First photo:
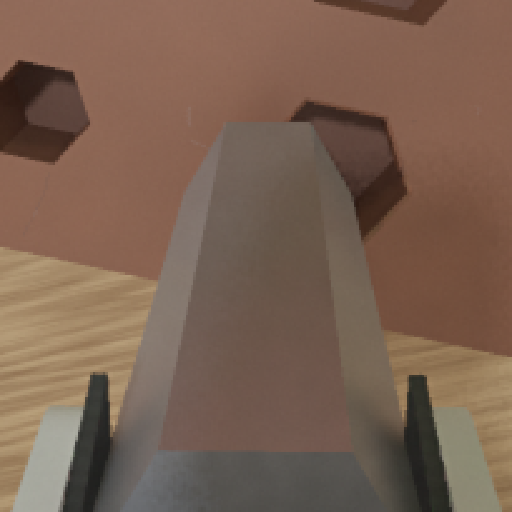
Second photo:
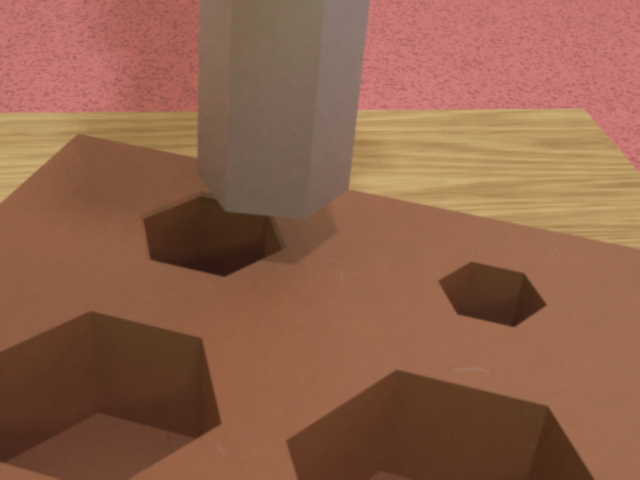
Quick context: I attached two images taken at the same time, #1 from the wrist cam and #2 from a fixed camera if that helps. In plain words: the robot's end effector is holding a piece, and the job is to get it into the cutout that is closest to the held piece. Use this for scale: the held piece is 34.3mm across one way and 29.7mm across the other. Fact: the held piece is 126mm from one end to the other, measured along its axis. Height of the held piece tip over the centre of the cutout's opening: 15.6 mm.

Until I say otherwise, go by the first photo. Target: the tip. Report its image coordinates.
(267, 193)

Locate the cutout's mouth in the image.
(330, 176)

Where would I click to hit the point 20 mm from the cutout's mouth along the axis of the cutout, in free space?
(336, 203)

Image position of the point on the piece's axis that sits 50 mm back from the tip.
(264, 286)

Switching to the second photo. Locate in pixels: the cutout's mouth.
(211, 231)

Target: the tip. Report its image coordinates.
(272, 181)

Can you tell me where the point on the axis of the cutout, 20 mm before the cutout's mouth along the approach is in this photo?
(212, 156)

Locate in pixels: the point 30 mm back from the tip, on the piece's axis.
(280, 55)

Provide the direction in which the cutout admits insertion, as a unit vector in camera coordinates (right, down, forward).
[-0.07, 0.83, 0.55]

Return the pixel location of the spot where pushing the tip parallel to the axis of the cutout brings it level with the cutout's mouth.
(269, 238)

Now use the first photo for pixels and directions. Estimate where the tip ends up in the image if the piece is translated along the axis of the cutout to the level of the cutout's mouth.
(268, 172)

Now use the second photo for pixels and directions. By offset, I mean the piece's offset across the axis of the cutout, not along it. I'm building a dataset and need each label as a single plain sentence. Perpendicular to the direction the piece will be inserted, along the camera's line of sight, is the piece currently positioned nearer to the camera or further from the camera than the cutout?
It is positioned nearer to the camera.

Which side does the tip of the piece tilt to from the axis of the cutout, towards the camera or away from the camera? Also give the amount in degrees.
0°

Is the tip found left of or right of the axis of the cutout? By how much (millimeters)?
Right, 14 mm

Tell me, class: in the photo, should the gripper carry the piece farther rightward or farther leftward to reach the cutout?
It should carry it farther leftward.

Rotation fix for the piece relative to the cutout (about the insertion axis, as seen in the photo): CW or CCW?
CW

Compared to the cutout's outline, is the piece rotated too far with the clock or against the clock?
against

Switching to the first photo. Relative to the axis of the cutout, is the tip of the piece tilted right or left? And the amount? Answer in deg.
0°
